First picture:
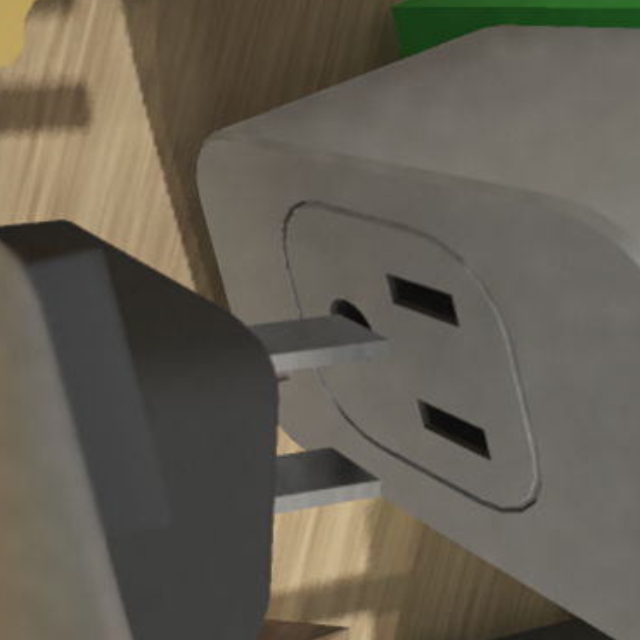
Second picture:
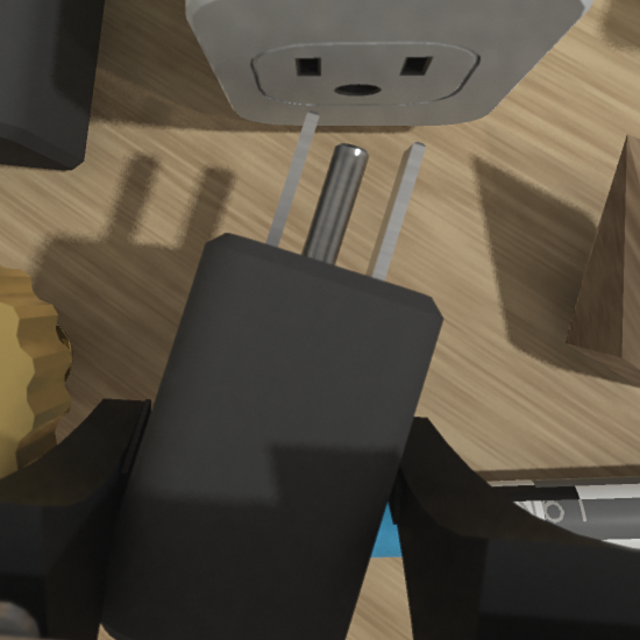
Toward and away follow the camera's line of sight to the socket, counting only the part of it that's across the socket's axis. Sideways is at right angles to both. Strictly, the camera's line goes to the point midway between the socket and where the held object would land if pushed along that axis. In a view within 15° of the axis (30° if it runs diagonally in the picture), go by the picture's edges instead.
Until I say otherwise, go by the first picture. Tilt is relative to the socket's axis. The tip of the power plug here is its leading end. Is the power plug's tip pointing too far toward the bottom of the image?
Yes
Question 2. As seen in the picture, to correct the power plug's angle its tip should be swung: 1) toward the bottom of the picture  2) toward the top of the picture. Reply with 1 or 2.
2
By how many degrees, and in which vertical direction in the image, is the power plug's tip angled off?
13° down
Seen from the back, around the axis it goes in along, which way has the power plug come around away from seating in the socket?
Clockwise
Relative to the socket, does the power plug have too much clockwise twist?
Yes.
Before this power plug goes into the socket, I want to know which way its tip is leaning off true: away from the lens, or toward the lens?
Away from the lens
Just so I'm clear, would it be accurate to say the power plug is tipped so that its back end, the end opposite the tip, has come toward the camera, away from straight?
Yes
